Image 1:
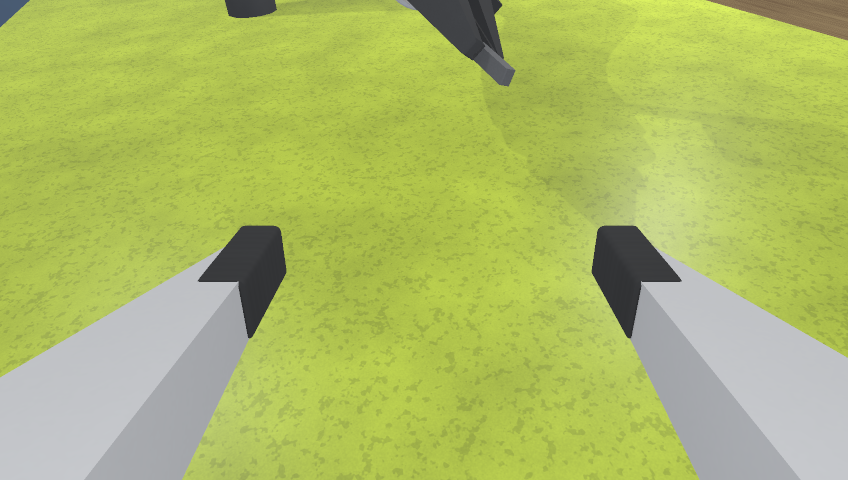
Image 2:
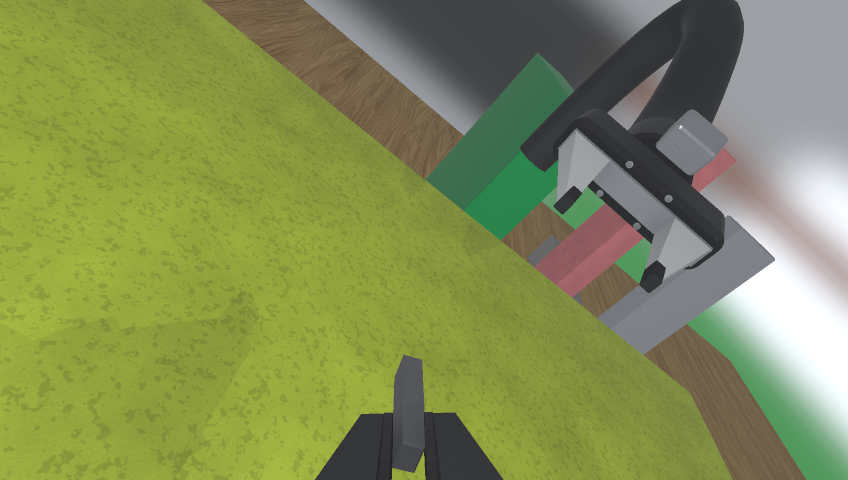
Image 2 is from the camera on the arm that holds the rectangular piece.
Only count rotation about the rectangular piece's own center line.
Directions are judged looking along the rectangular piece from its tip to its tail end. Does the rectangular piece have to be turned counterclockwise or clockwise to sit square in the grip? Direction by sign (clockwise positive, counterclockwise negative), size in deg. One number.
19
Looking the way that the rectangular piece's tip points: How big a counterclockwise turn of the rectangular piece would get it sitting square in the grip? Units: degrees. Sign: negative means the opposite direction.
19
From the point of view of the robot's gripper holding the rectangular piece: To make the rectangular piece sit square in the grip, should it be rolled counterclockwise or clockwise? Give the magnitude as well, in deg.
19° counterclockwise
